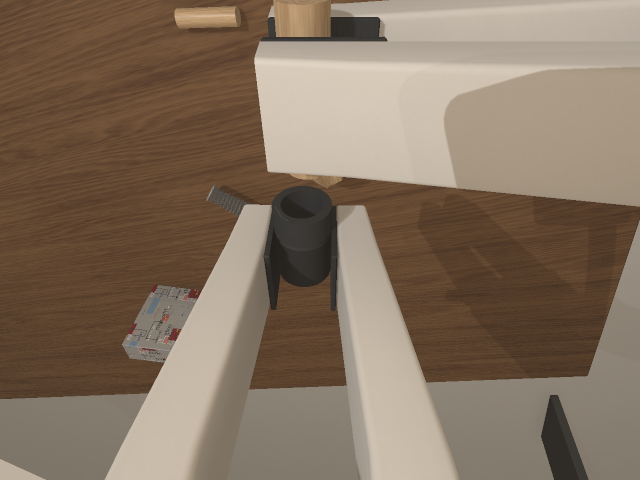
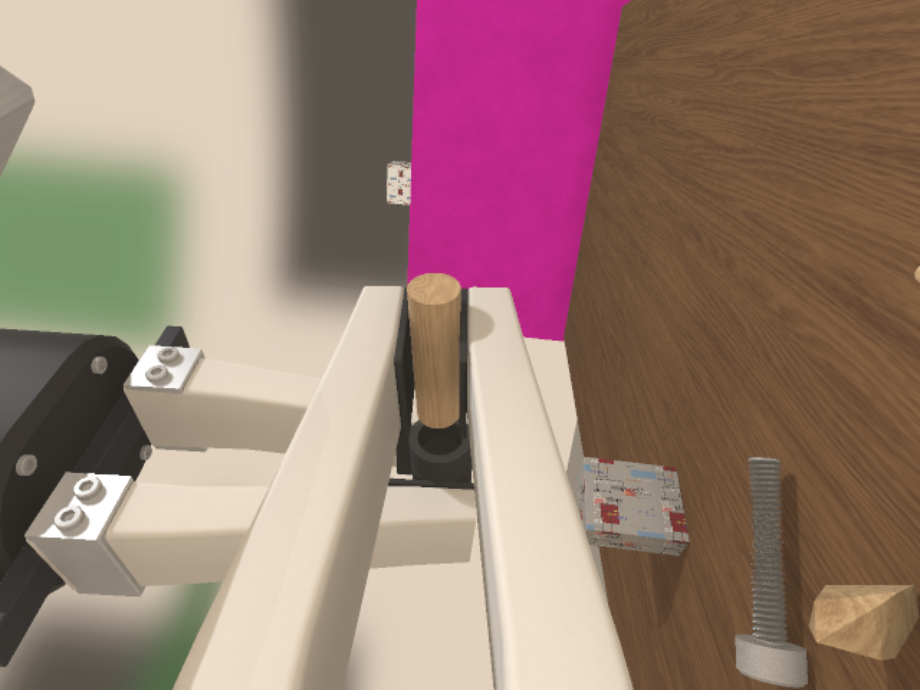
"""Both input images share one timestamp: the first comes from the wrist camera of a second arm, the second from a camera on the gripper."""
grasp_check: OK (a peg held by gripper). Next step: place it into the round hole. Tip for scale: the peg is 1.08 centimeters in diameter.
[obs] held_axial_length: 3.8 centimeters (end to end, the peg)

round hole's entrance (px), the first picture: (301, 204)
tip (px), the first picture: (307, 167)
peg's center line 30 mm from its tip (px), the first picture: (303, 42)
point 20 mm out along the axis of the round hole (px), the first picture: (298, 141)
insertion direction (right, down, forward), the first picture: [0.00, 0.70, 0.71]
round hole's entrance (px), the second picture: (440, 436)
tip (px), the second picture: (438, 411)
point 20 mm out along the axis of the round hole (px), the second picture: (438, 385)
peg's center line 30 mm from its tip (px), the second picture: (435, 318)
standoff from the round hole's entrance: 0.013 m
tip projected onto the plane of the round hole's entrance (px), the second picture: (439, 442)
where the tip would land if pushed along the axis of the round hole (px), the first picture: (308, 204)
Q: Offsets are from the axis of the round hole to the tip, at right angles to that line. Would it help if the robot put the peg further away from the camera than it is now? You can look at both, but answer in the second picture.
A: Yes
